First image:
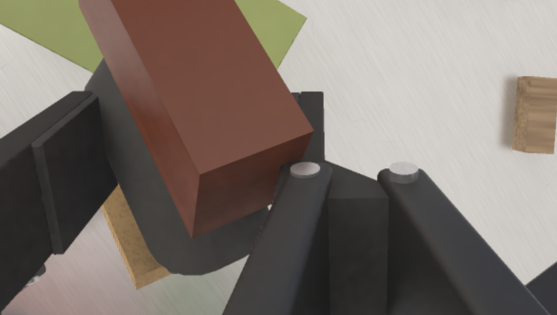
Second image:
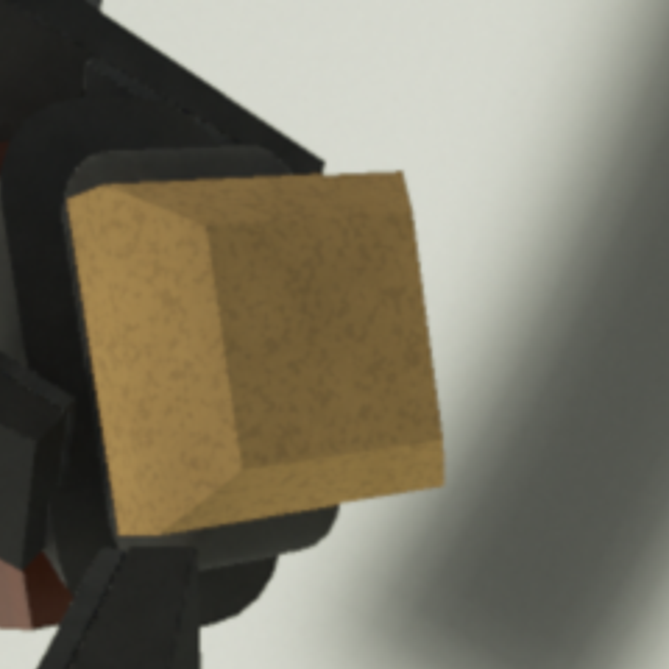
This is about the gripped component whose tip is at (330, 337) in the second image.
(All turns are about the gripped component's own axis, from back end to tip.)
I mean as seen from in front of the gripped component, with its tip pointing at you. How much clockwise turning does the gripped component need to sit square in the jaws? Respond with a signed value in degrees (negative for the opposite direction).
-31.7
